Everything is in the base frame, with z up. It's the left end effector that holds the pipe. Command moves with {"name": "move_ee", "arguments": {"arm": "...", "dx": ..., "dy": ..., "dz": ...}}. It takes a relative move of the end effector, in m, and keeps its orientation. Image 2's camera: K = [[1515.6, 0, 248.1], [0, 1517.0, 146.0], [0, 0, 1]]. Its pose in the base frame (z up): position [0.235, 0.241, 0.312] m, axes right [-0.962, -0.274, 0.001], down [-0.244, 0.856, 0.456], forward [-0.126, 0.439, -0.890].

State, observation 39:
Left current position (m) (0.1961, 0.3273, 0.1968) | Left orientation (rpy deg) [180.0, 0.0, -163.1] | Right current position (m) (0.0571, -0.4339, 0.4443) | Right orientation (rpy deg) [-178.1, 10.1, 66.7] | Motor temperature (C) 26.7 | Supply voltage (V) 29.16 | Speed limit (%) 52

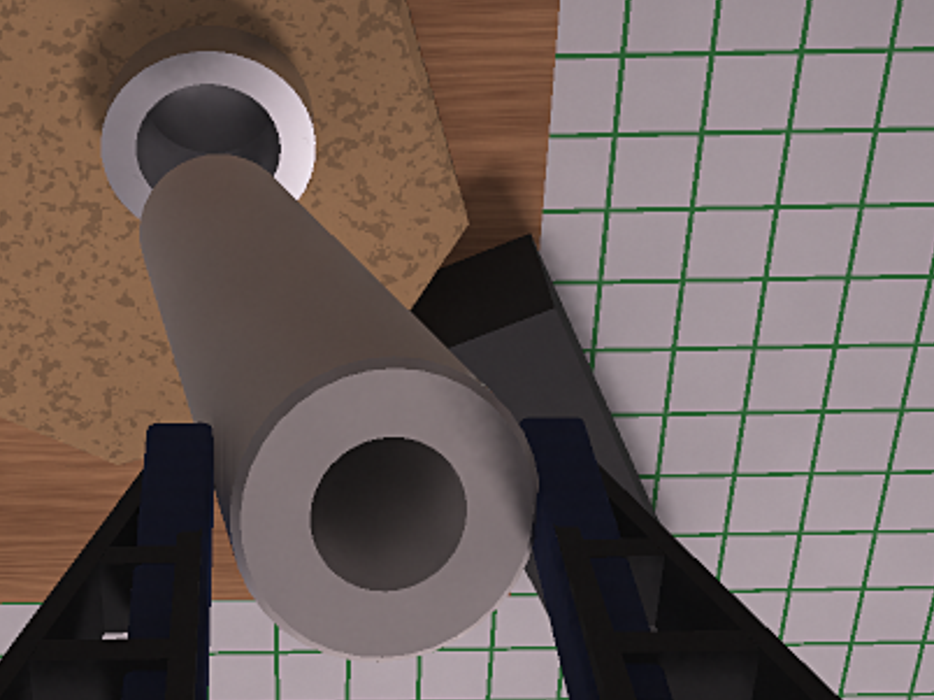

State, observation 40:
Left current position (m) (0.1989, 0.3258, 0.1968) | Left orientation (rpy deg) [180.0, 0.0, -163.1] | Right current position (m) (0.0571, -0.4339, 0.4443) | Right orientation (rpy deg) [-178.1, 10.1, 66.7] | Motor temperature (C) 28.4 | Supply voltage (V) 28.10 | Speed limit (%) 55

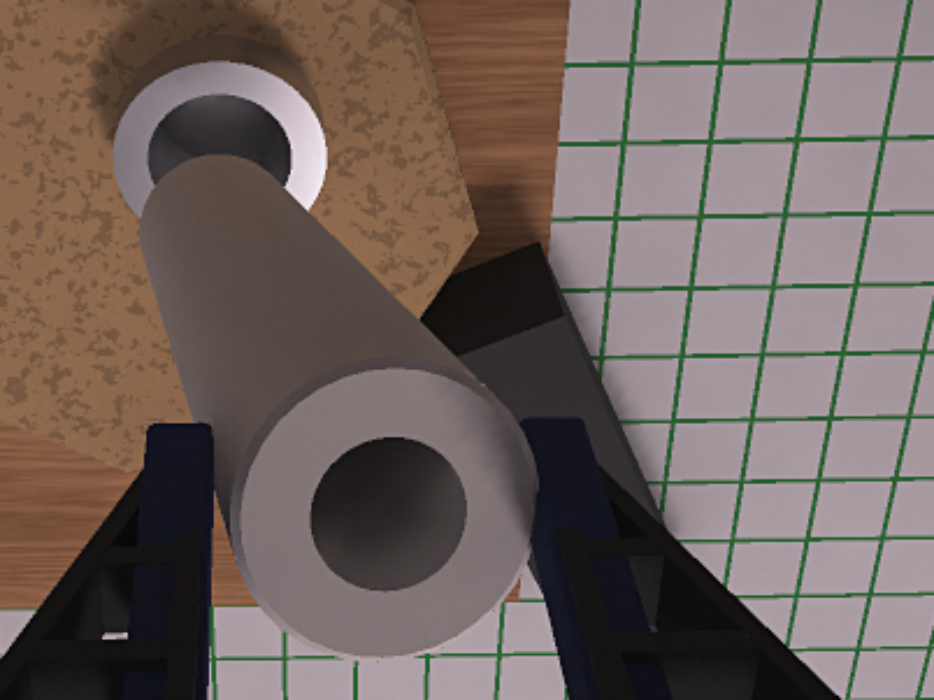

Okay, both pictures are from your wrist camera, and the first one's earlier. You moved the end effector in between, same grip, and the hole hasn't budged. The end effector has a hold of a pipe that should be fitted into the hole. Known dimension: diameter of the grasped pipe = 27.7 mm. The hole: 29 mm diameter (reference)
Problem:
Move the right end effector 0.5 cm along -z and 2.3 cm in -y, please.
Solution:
{"name": "move_ee", "arguments": {"arm": "right", "dx": 0.0000, "dy": -0.0230, "dz": -0.0050}}

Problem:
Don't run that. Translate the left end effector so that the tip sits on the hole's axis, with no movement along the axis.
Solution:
{"name": "move_ee", "arguments": {"arm": "left", "dx": -0.0012, "dy": 0.0053, "dz": 0.0000}}
